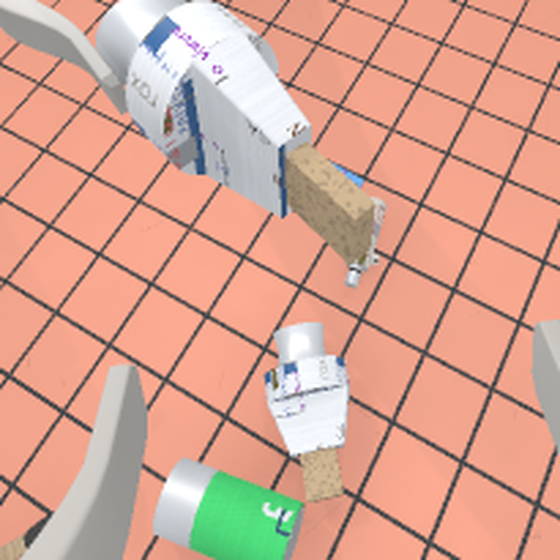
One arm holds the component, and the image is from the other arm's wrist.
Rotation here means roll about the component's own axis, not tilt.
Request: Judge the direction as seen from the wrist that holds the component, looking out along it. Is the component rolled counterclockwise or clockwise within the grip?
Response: counterclockwise
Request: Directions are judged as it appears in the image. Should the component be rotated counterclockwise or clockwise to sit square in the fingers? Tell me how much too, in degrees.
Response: counterclockwise, 11°
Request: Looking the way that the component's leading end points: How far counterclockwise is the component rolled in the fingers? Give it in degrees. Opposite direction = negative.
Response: 11
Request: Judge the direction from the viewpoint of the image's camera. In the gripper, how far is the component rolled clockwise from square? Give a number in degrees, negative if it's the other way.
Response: 11
